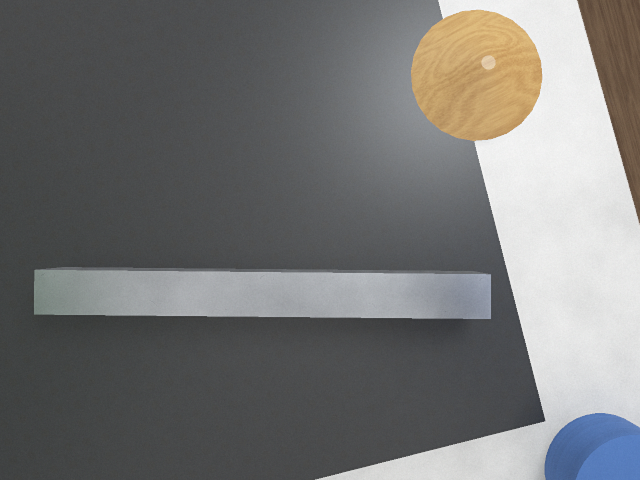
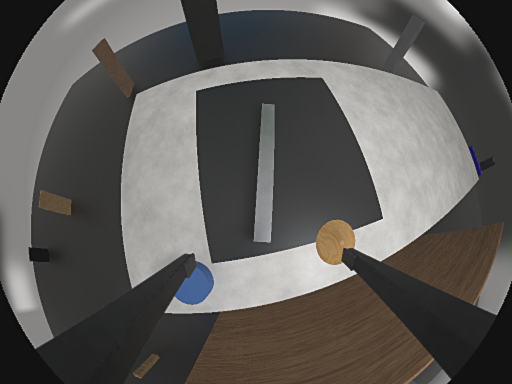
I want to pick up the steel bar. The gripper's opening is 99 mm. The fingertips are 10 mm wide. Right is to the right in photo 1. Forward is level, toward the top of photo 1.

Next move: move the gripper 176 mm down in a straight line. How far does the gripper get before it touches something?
About 170 mm
